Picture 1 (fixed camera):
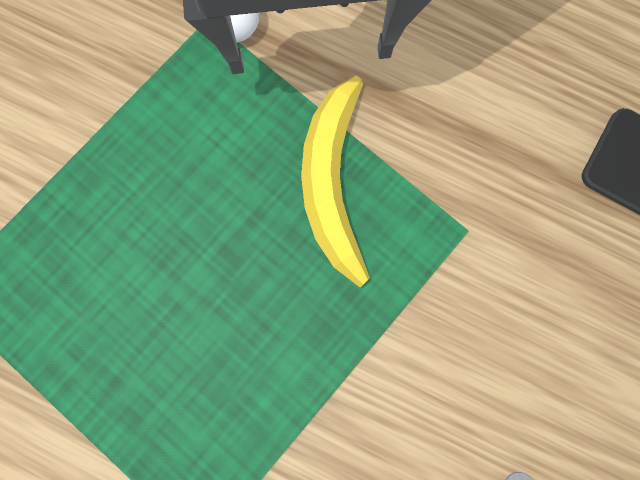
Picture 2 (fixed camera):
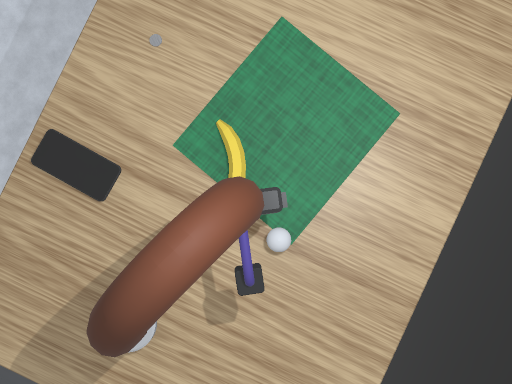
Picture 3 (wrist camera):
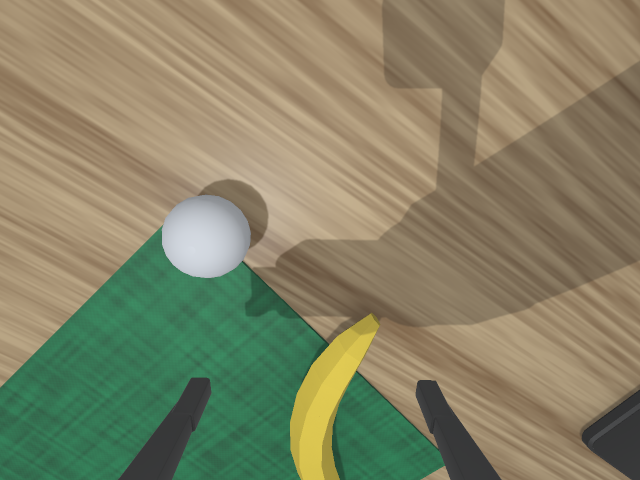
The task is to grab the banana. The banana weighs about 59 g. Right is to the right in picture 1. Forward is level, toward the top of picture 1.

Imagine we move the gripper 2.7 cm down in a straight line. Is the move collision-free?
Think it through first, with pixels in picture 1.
Path of the gripper's tip: (311, 59) to (311, 77)
Height above the table: 5.2 cm to 2.6 cm
Nothing is in the way.
Answer: Yes.
